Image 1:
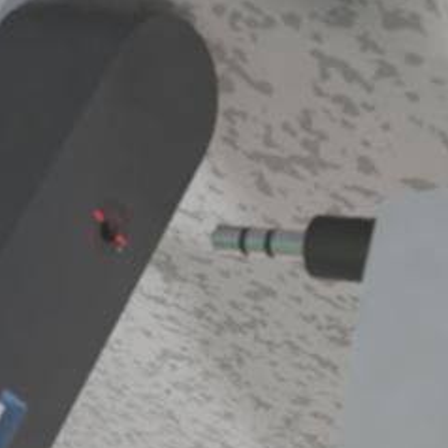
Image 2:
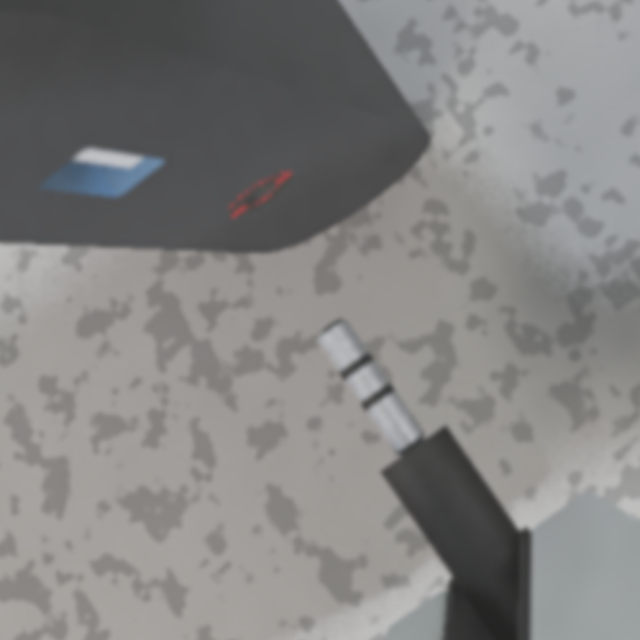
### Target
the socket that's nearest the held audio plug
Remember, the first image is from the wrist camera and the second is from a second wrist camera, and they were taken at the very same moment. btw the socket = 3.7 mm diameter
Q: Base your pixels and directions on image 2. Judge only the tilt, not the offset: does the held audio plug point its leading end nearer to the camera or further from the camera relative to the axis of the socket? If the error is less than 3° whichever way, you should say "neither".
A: nearer
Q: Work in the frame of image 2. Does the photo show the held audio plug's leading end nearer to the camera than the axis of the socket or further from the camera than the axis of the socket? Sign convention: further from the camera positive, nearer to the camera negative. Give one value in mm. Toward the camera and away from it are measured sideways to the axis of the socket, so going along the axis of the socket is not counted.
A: 3
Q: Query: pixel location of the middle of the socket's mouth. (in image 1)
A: [110, 228]
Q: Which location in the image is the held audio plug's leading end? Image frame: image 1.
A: [216, 238]
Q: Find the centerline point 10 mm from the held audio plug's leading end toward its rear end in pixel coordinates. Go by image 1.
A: [288, 244]
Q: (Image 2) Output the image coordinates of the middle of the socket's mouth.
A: [260, 194]
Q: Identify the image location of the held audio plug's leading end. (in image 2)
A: [328, 326]
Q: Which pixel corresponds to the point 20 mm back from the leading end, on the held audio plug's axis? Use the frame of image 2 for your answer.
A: [449, 500]
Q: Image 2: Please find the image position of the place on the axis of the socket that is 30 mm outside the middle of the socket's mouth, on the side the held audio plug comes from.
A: [432, 460]
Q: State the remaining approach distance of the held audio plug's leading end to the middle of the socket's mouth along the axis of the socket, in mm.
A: 14 mm
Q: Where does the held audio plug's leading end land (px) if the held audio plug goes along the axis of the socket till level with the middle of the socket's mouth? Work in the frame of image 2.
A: [253, 208]
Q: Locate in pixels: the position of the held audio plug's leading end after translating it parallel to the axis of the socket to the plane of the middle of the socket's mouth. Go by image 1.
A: [127, 222]
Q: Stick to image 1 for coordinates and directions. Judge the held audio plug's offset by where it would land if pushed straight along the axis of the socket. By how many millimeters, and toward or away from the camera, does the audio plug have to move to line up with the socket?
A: 3 mm toward the camera.
